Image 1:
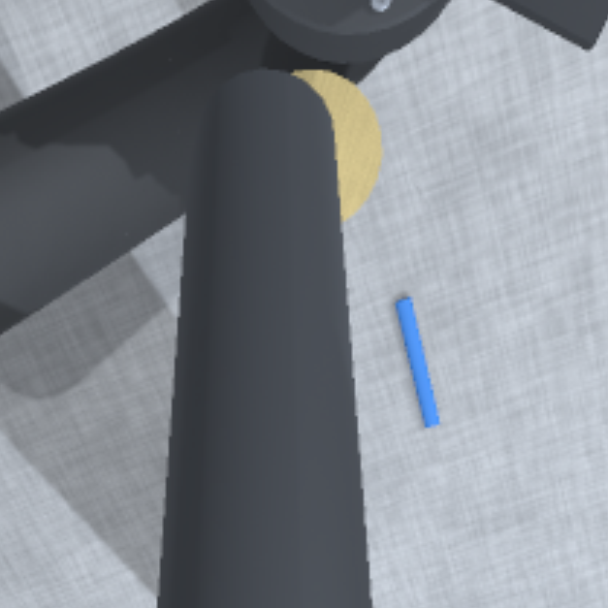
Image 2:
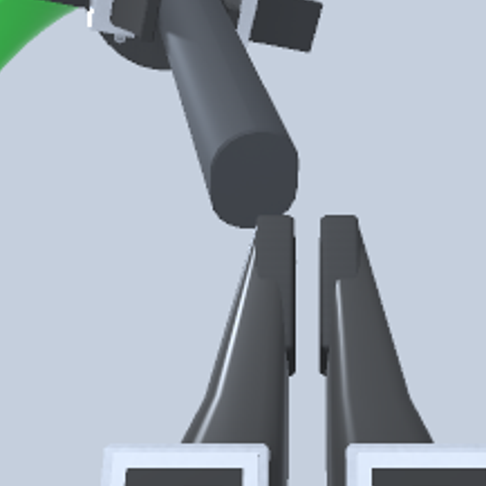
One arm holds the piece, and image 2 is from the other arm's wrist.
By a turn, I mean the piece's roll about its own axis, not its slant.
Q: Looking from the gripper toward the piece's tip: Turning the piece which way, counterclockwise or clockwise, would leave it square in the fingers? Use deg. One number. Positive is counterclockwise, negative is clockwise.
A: +15
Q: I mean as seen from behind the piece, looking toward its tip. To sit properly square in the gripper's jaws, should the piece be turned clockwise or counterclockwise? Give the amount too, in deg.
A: counterclockwise, 15°
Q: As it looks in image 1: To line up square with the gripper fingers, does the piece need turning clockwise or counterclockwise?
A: counterclockwise
